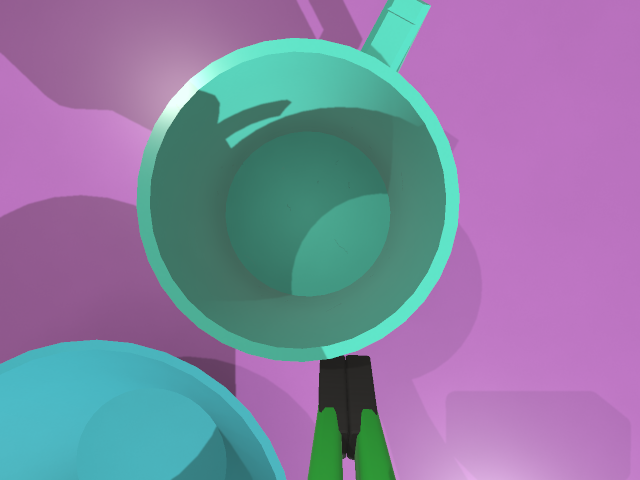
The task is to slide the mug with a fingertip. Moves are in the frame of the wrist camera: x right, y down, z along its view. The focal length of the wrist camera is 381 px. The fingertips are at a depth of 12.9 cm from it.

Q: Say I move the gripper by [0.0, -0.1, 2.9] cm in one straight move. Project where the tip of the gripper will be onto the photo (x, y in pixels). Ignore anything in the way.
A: [339, 341]

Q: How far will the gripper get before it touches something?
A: All the way
